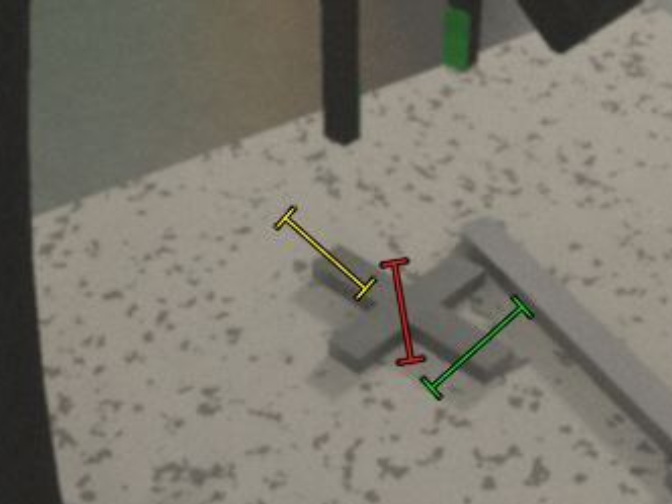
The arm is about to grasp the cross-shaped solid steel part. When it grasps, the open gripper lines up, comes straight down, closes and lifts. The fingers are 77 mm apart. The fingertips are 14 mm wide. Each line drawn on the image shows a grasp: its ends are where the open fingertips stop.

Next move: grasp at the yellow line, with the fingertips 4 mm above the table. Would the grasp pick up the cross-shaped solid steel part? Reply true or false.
false
